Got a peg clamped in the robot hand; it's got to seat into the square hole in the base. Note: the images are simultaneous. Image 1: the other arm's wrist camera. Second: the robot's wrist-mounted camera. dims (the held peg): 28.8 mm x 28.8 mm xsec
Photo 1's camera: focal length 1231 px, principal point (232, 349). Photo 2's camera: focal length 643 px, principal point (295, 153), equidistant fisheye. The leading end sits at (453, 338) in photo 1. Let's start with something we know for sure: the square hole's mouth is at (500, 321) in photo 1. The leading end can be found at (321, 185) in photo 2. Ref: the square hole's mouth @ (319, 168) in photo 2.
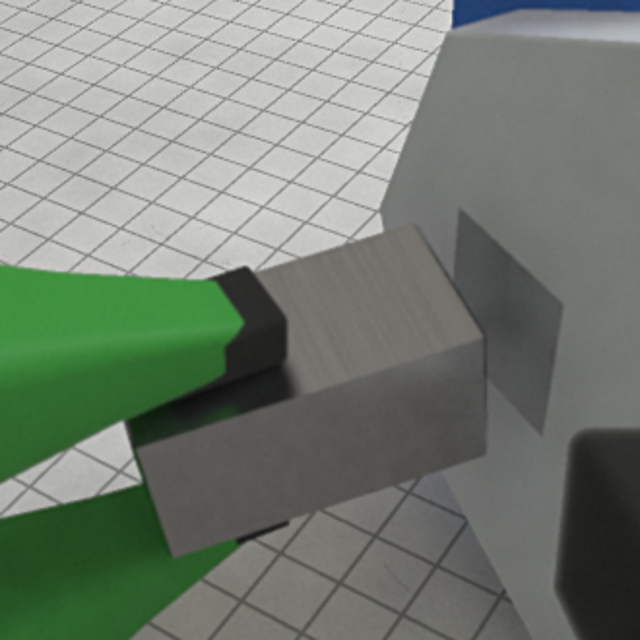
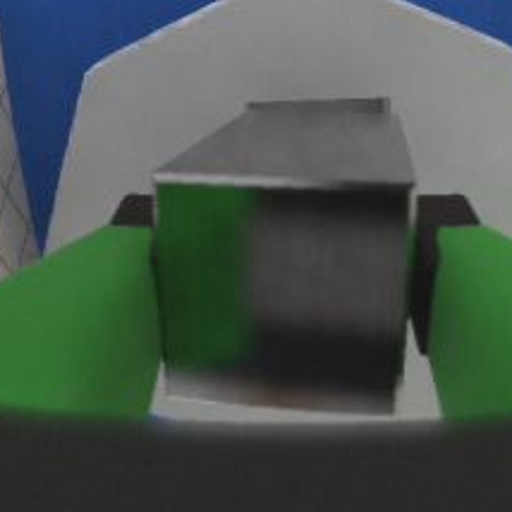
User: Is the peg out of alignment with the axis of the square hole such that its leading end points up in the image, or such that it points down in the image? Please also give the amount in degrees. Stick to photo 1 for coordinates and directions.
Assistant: down, 3 degrees
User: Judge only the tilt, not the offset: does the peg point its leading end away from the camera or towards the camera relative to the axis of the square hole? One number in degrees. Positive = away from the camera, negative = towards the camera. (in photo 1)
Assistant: -12
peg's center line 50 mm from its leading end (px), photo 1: (166, 429)
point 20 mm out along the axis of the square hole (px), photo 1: (397, 360)
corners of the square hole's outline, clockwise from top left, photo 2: (244, 102), (390, 97), (388, 228), (253, 233)
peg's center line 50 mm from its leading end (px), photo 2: (286, 285)
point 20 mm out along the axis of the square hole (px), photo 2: (323, 210)
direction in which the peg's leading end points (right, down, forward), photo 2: [0.12, -0.19, 0.97]
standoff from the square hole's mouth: 9.2 mm
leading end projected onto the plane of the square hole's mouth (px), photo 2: (320, 167)
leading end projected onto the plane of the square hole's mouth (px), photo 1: (499, 320)
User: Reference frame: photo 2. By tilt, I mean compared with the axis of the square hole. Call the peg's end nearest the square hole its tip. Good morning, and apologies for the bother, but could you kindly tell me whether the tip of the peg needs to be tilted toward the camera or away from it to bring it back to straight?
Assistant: Toward
